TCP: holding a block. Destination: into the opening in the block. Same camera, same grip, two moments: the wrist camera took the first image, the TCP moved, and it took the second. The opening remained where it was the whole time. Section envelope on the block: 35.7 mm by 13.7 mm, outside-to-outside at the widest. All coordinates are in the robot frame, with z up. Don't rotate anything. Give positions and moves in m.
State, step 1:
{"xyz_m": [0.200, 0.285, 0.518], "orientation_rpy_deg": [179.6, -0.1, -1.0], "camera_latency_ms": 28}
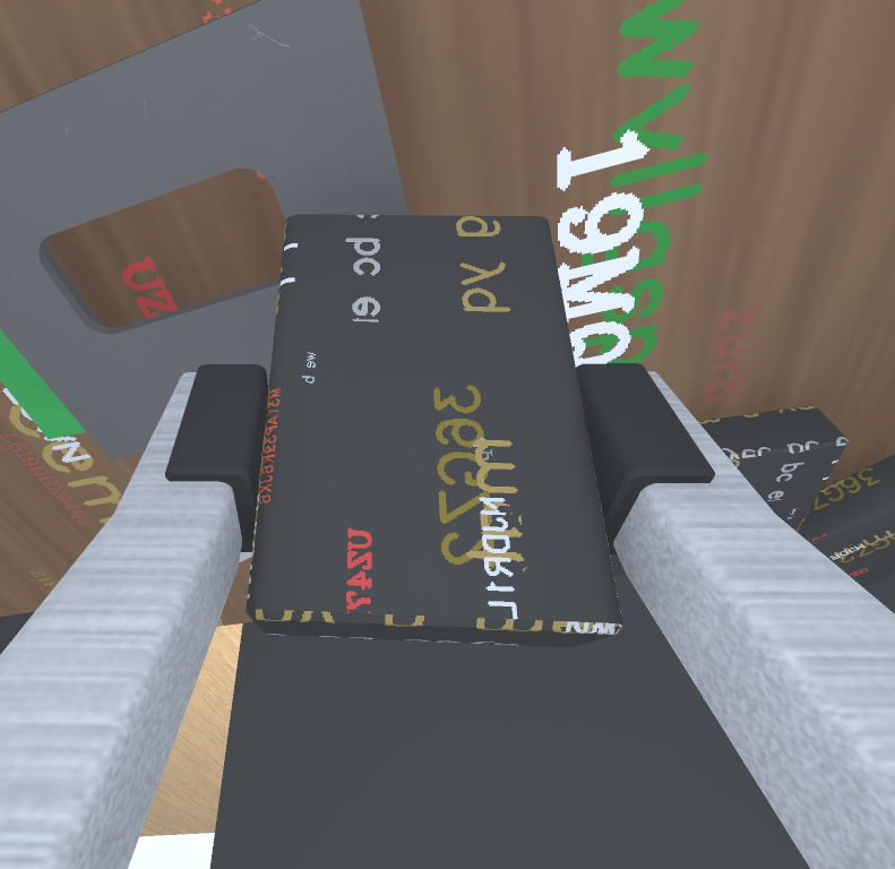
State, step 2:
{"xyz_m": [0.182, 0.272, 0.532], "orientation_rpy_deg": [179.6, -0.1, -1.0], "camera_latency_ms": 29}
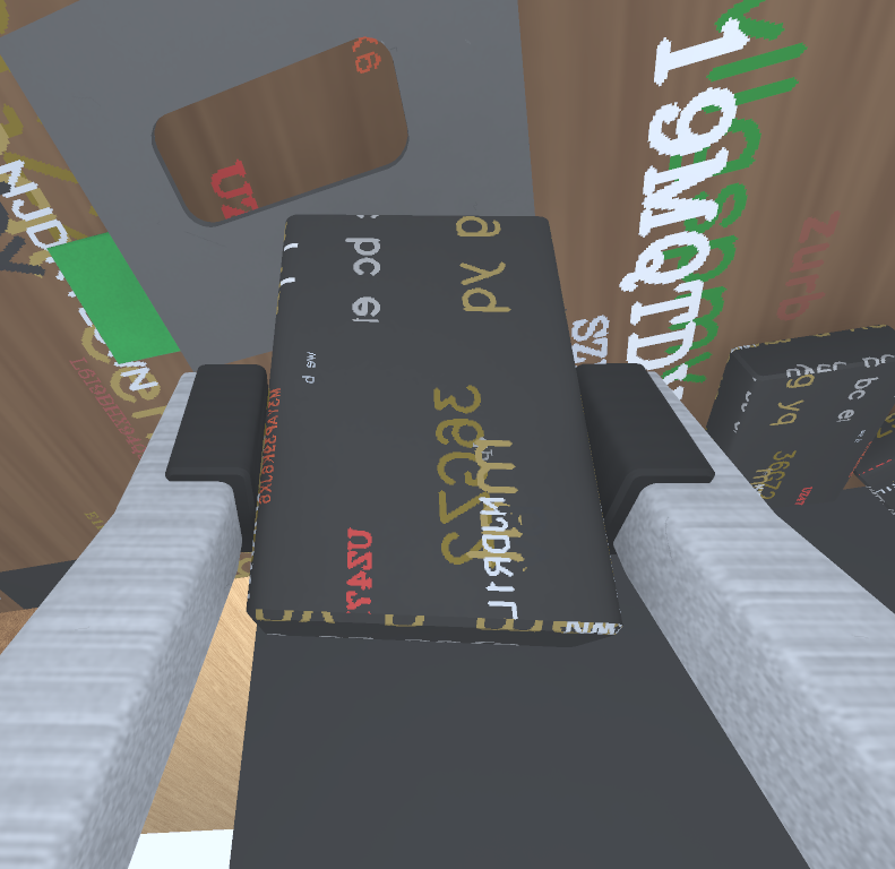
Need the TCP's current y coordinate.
0.272

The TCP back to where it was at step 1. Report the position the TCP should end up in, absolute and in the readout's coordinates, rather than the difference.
[0.200, 0.285, 0.518]
